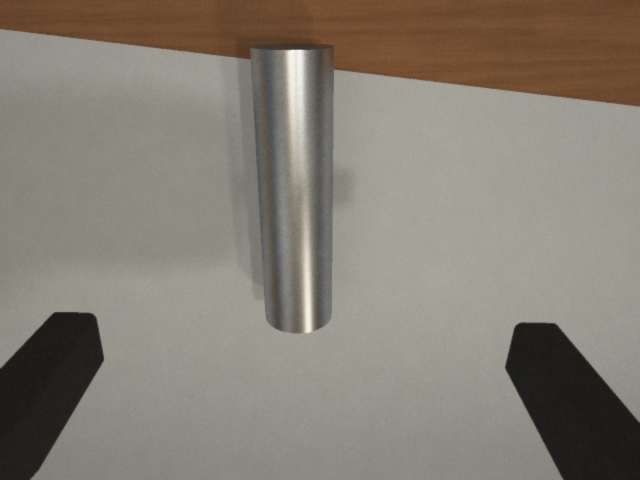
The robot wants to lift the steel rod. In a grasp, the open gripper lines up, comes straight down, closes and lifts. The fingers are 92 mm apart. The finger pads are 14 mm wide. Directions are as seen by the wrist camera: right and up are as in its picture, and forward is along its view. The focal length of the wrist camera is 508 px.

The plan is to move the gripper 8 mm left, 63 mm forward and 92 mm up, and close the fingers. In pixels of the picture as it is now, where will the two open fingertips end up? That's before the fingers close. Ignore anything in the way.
(156, 39) and (420, 48)

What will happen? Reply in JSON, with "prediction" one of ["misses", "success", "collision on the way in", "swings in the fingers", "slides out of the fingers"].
{"prediction": "swings in the fingers"}
